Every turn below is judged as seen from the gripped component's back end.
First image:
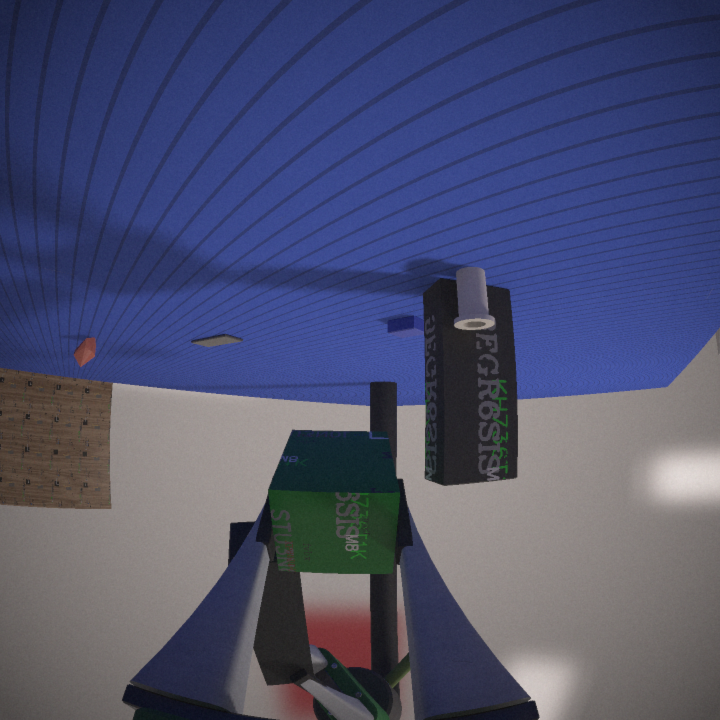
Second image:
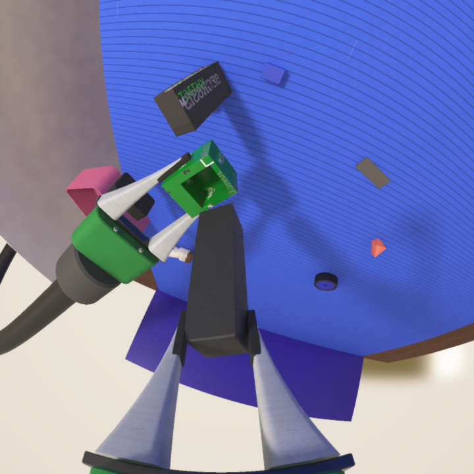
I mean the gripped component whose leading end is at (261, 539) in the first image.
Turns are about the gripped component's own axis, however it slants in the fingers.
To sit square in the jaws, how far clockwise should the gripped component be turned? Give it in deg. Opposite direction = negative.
19.5
